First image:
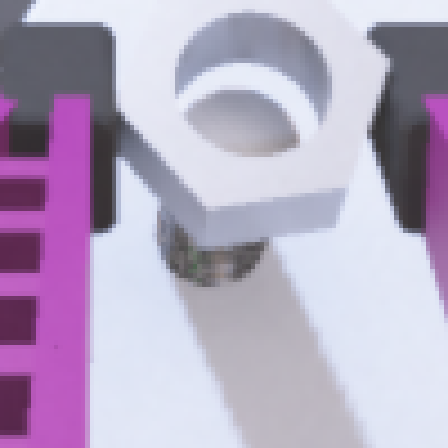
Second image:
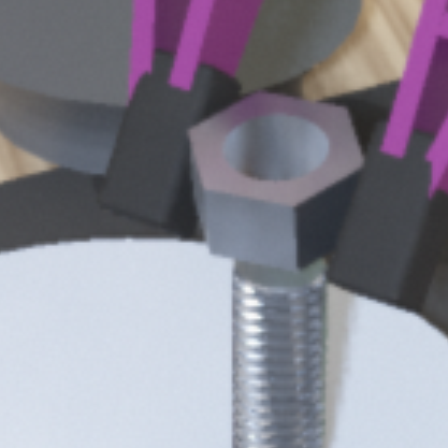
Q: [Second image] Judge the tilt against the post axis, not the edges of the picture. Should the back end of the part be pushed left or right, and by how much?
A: Right, 3.2°
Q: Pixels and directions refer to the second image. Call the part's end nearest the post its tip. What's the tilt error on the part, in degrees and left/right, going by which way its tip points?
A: 3.2° right
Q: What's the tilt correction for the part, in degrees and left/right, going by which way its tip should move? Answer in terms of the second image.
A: 3.2° left
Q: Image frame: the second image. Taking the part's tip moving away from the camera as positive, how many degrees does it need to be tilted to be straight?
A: -7.2°
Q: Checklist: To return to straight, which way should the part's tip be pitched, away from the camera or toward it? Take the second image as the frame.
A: The tip should be pitched 7.2° toward the camera.
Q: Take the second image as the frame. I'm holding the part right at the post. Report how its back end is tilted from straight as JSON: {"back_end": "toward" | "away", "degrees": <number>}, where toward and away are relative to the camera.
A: {"back_end": "toward", "degrees": 7.2}
